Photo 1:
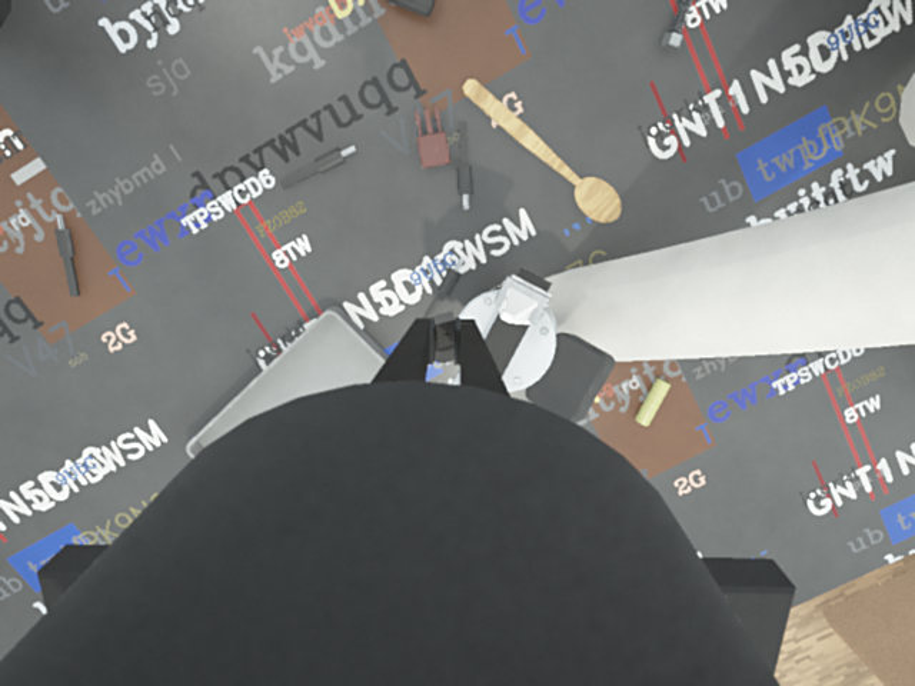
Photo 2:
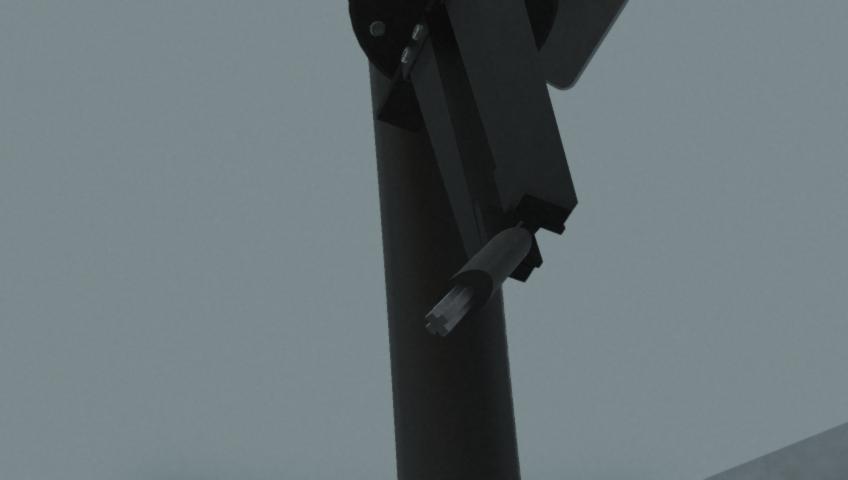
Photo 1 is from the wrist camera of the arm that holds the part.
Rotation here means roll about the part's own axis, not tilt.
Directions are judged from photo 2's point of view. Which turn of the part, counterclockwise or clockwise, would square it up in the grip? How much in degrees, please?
17° counterclockwise

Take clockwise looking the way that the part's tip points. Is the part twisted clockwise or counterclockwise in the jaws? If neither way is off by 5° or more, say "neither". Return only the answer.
counterclockwise

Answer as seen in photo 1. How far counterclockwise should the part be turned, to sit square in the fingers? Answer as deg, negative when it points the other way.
-17
